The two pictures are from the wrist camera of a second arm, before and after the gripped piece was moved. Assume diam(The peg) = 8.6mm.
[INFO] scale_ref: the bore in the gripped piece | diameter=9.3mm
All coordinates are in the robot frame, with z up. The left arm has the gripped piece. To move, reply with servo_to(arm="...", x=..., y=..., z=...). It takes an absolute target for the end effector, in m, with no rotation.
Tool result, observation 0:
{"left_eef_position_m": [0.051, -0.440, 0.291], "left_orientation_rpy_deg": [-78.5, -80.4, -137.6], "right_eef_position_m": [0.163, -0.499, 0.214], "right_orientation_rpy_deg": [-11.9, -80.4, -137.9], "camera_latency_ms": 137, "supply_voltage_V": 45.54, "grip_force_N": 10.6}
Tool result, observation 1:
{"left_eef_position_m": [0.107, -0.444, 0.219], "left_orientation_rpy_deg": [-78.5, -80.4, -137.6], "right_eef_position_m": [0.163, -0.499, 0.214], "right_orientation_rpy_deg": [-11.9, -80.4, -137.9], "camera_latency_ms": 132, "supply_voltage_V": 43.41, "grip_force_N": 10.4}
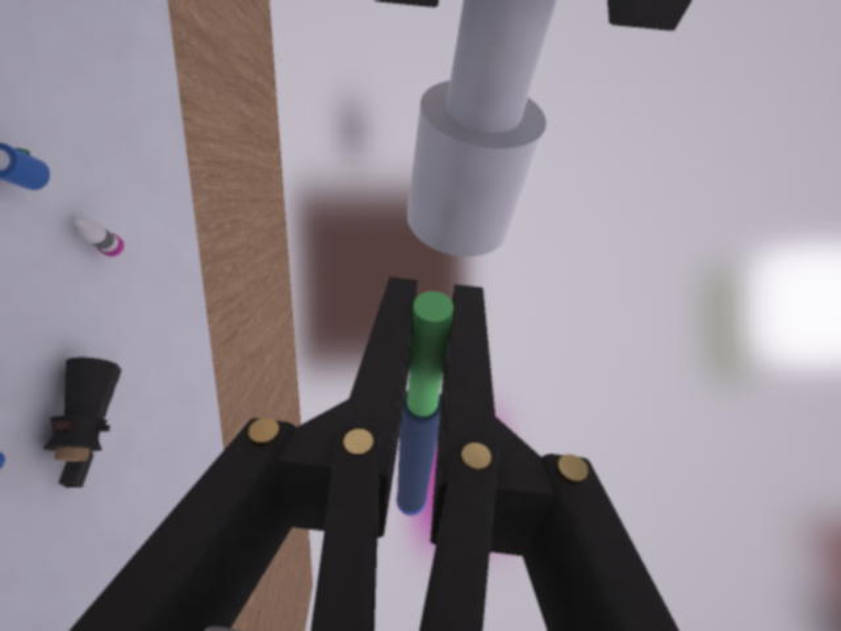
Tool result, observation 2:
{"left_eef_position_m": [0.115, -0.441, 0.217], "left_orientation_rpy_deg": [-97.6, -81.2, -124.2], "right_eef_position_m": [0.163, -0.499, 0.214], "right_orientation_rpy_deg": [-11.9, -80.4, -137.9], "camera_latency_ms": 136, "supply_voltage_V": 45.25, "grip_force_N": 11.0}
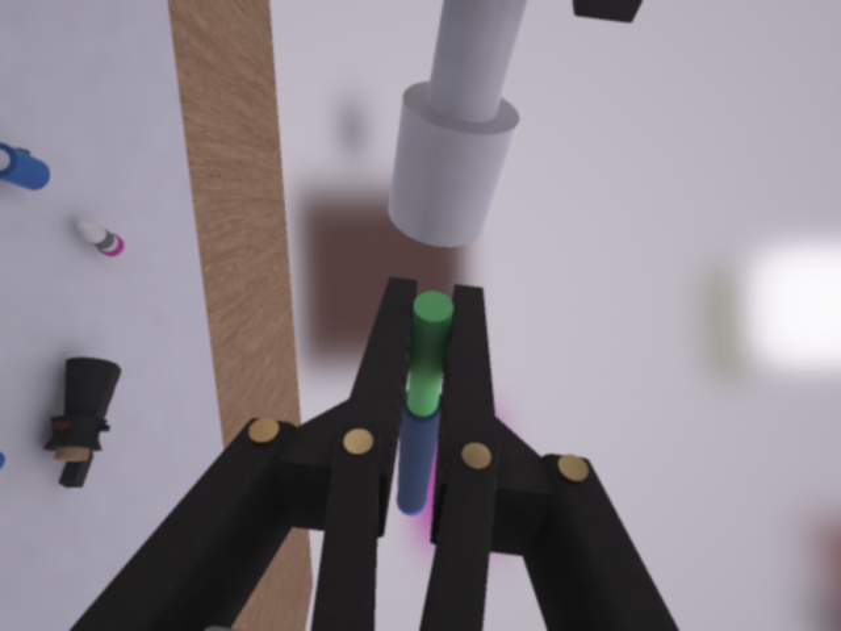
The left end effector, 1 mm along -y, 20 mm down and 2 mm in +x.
servo_to(arm="left", x=0.117, y=-0.442, z=0.197)
